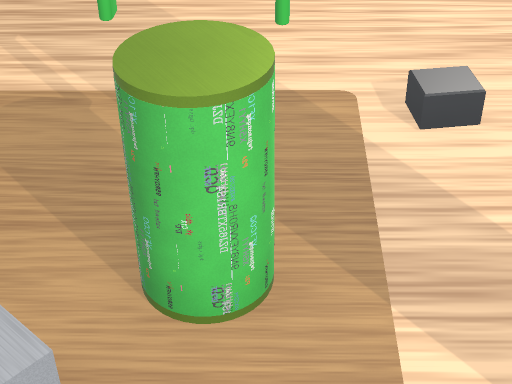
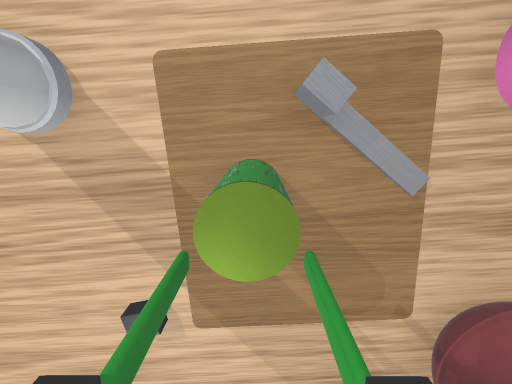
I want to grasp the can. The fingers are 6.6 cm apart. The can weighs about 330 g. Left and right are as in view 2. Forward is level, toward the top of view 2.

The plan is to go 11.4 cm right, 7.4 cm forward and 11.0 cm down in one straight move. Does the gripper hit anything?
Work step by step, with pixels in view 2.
Path of the gripper's tip: (246, 260) to (371, 129)
Height above the table: 13.4 cm to 2.4 cm
After 1.9 cm, a finger hits the can at (213, 232).
Answer: Yes
